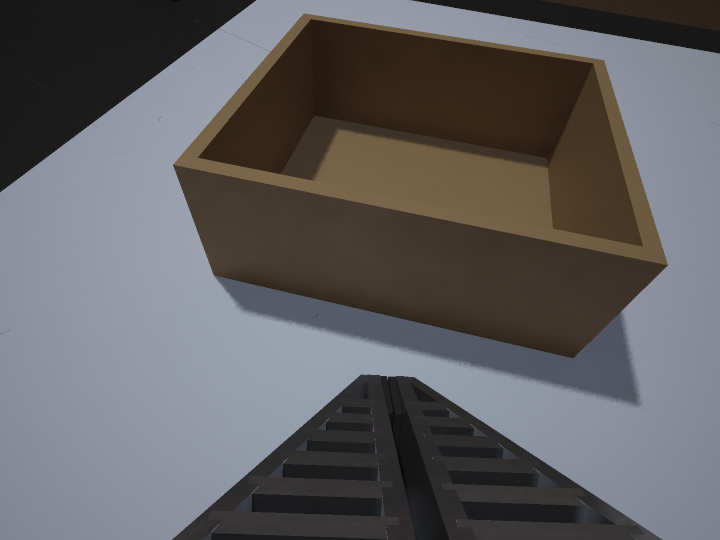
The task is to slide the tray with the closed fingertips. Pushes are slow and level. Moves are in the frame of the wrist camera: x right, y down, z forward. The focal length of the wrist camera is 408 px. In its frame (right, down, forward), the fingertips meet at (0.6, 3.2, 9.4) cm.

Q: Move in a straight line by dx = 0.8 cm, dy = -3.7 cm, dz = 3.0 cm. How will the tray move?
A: It slides along with almost no turn.

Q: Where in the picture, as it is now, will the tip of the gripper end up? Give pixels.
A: (405, 252)

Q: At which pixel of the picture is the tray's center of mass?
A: (417, 175)
